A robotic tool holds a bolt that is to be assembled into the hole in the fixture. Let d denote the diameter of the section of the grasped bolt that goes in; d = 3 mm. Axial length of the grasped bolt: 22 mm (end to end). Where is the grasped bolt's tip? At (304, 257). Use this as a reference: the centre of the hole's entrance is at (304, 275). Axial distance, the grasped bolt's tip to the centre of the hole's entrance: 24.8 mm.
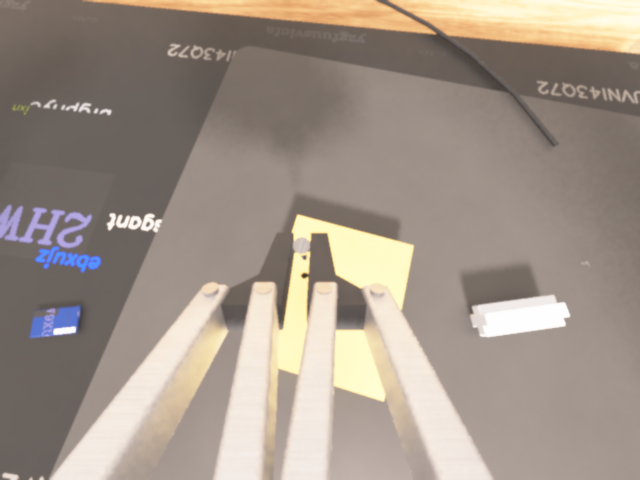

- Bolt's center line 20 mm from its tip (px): (301, 246)
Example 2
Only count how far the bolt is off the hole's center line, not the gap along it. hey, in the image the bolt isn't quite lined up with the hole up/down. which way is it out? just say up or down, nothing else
up
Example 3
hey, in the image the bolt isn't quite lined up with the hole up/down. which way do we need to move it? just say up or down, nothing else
down
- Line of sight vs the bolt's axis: 13°
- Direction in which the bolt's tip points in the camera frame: [0.00, 0.28, 0.96]
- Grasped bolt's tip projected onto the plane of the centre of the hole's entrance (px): (306, 267)
